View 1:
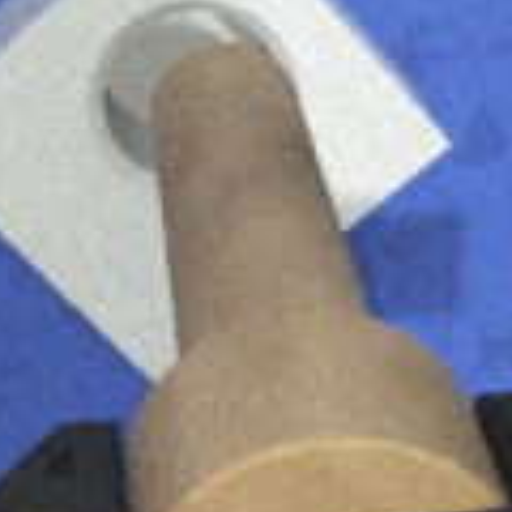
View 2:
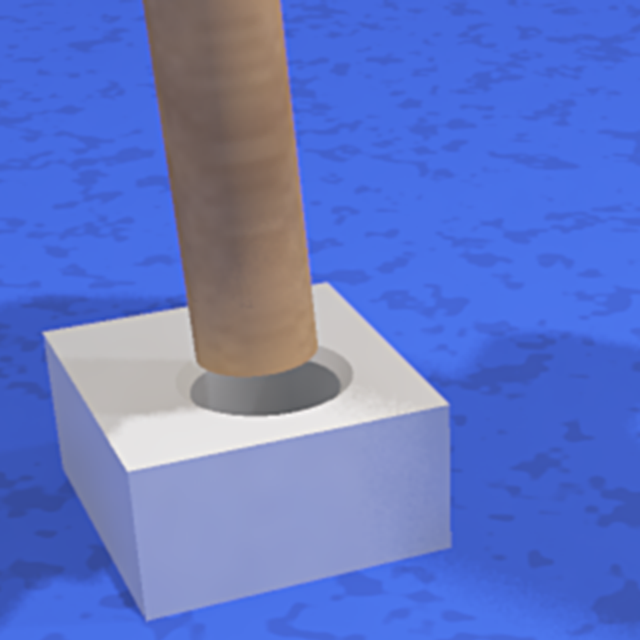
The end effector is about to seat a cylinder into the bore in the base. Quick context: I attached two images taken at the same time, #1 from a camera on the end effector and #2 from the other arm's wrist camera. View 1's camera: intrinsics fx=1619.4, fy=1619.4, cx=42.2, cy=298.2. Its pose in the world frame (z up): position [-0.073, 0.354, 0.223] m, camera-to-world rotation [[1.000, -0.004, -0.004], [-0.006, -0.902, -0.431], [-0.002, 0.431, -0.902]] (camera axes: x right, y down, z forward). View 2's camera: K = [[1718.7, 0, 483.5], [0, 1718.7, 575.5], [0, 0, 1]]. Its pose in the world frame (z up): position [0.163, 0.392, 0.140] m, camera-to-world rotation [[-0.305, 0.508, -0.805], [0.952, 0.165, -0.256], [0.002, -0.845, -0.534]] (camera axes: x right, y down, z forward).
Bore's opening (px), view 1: [193, 103]
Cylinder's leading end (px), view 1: [224, 113]
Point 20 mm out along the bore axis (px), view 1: [207, 158]
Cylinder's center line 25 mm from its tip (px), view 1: [243, 200]
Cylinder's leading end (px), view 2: [257, 351]
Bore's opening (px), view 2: [264, 376]
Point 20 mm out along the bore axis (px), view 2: [255, 253]
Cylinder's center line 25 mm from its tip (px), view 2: [236, 189]
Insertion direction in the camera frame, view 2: [0.00, 0.85, 0.53]
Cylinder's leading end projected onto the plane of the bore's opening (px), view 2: [259, 386]
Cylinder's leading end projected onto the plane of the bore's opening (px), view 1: [220, 98]

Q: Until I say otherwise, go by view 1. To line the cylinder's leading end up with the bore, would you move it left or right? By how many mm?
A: 3 mm left

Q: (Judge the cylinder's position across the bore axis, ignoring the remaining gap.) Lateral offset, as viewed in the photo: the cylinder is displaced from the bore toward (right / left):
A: Right

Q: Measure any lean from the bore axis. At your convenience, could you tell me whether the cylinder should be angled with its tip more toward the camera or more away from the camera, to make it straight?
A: Away

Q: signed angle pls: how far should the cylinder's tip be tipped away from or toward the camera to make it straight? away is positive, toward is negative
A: +3°

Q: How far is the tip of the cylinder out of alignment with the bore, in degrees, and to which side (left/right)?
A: 2 degrees, right

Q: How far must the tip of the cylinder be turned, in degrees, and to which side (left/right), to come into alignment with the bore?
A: 2 degrees, left
